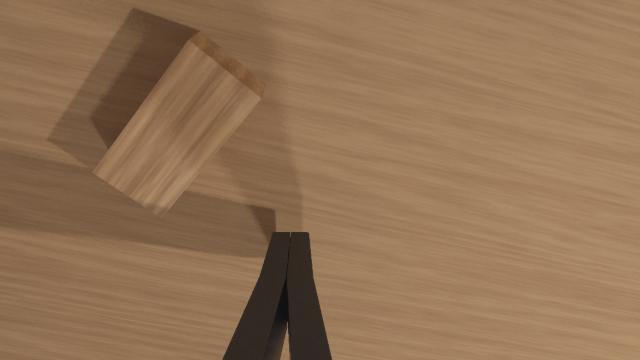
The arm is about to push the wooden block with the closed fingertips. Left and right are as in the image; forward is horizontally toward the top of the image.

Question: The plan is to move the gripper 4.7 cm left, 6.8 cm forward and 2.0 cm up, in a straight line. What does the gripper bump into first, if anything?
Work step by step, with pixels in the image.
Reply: Path of the gripper's tip: [291, 256] to [112, 99]
Height above the table: 1.1 cm to 3.1 cm
Nothing is in the way.
Answer: Nothing

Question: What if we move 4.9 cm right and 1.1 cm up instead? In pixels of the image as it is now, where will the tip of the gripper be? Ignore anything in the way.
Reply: [425, 274]
